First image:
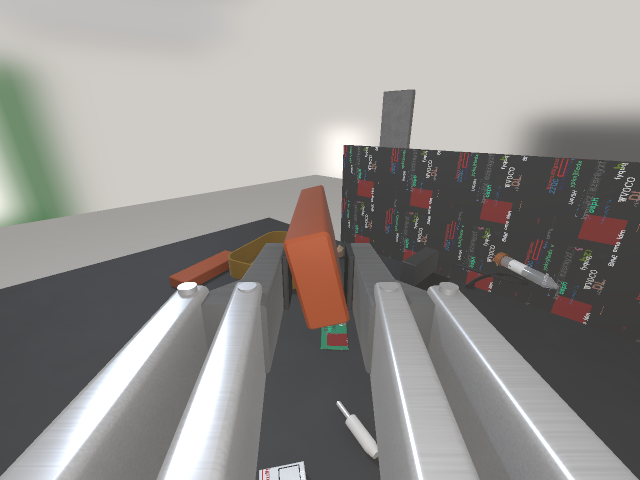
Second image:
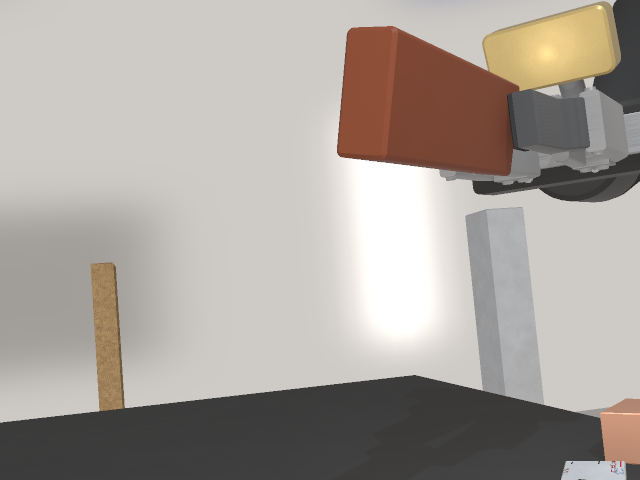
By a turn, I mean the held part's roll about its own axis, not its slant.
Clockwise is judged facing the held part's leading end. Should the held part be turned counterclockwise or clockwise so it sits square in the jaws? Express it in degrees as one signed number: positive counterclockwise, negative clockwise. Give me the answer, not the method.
14
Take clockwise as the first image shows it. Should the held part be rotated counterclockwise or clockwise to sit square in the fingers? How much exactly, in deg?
14° clockwise
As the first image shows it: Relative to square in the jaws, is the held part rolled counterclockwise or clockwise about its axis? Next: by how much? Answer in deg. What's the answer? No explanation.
14° counterclockwise
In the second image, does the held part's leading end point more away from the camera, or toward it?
Toward
